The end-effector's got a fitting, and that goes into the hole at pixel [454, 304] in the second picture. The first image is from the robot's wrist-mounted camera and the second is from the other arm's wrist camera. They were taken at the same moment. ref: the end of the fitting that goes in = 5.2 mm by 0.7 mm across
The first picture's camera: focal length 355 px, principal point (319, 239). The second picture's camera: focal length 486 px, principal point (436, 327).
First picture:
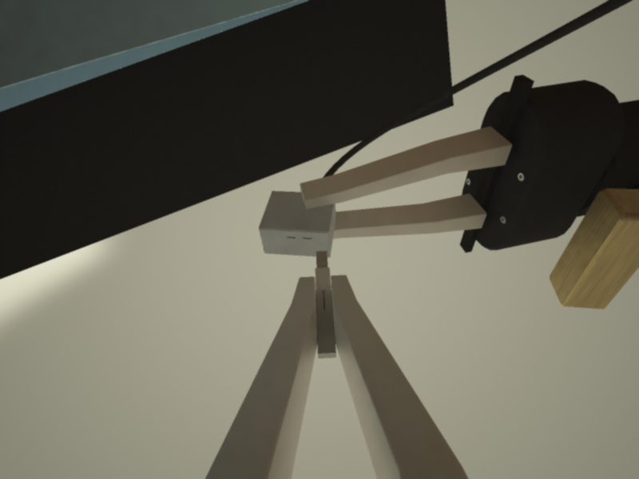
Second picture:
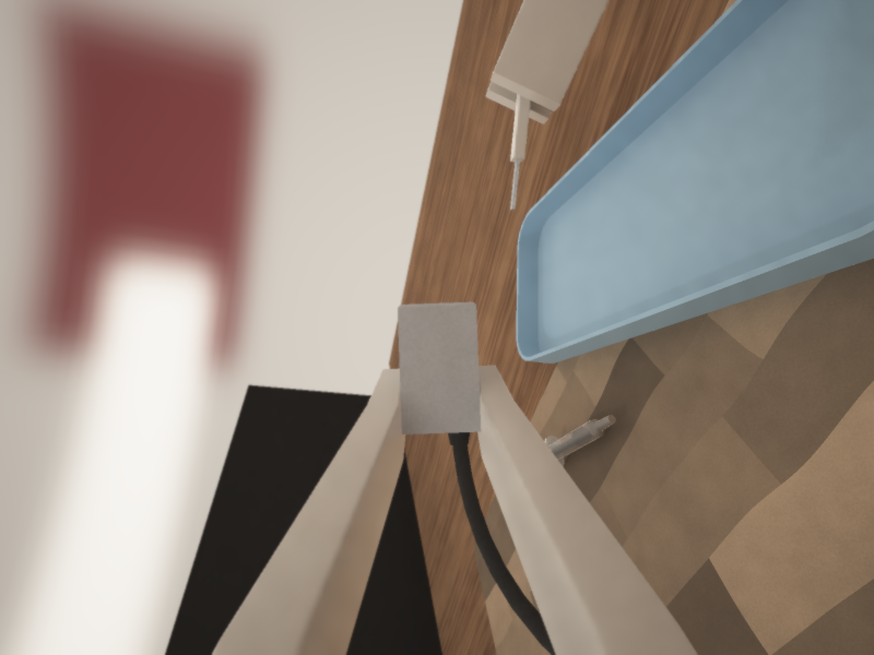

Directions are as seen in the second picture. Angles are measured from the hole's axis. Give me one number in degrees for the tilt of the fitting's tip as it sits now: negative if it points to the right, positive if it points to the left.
+7°
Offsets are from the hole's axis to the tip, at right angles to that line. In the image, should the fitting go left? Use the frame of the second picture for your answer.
Yes
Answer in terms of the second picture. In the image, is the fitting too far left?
No
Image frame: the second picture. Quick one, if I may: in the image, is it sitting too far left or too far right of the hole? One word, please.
right
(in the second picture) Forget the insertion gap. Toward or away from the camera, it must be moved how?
Away from the camera
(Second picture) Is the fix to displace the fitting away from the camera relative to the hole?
Yes
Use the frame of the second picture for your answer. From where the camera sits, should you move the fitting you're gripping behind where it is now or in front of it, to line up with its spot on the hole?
Behind
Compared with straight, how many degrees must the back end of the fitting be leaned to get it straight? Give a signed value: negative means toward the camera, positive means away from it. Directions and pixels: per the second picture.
+9°
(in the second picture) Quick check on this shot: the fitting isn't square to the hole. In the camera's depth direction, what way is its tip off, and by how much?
Away from the camera, 9°
